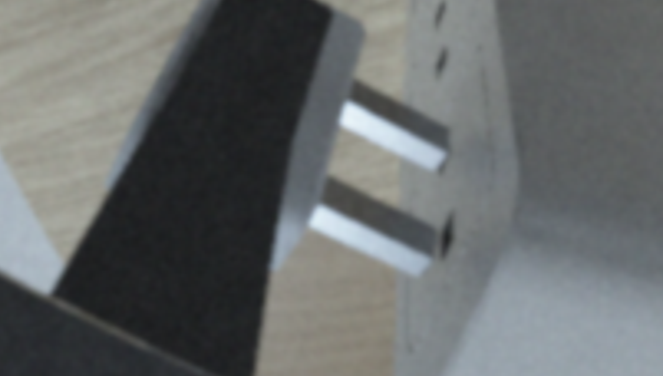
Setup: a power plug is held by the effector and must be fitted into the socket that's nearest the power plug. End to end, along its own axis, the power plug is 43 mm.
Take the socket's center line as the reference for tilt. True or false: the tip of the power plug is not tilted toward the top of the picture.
True
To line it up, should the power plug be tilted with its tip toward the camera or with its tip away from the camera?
Tilt it 4.2° with its tip toward the camera.
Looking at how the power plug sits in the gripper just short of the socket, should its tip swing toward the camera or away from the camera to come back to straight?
Its tip should swing 4.2° toward the camera.
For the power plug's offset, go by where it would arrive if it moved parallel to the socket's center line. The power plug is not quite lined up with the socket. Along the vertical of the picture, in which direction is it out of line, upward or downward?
Downward
